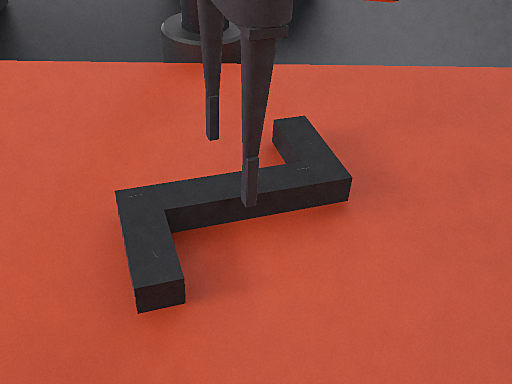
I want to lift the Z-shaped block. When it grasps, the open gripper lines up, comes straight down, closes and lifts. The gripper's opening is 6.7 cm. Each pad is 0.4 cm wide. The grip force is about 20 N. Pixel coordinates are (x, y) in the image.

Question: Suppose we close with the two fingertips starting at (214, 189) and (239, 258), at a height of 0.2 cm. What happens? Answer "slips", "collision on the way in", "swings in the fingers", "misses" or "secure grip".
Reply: secure grip
